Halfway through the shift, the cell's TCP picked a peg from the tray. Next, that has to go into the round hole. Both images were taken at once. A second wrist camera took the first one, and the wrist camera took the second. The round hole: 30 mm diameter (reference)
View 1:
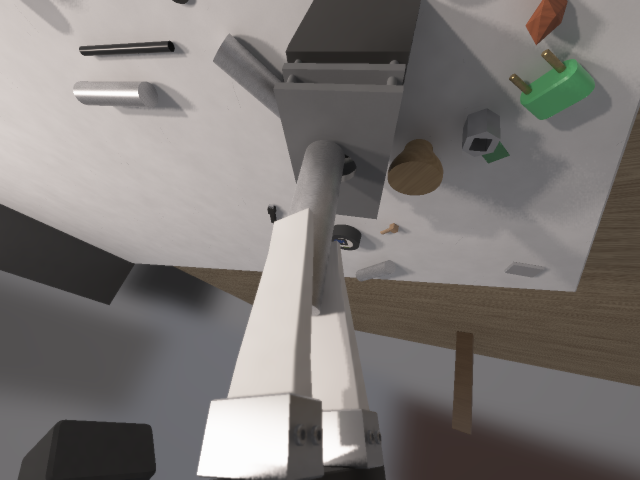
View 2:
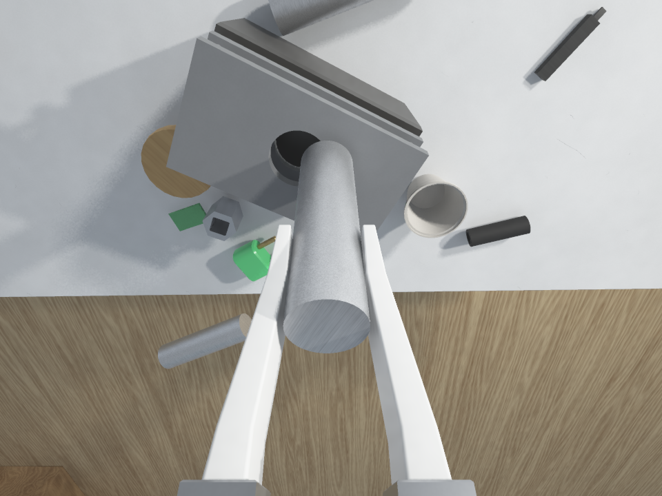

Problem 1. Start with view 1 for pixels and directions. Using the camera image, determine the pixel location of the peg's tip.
(324, 156)
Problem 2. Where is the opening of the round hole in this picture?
(334, 167)
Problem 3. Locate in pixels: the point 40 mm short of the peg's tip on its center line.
(314, 205)
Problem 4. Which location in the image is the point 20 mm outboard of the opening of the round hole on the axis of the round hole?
(329, 191)
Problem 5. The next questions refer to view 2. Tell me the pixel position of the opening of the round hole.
(298, 159)
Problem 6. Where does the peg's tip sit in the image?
(326, 164)
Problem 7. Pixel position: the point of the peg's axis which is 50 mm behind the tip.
(326, 226)
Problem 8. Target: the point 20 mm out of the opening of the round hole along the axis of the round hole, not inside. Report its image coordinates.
(293, 177)
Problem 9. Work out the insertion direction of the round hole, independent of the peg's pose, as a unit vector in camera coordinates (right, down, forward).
[0.05, -0.59, 0.80]
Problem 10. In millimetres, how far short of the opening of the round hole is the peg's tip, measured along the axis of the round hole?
3.3 mm
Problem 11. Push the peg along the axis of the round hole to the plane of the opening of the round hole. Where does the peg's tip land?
(327, 162)
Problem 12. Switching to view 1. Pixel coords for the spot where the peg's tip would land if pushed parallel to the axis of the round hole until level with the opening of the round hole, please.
(325, 152)
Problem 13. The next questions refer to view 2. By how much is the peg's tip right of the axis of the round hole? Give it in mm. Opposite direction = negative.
14.3
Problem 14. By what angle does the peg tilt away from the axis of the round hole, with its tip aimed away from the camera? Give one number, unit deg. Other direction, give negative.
-3
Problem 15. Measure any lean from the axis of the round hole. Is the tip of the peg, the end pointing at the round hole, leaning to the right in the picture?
No
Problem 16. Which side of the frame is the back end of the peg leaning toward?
Right
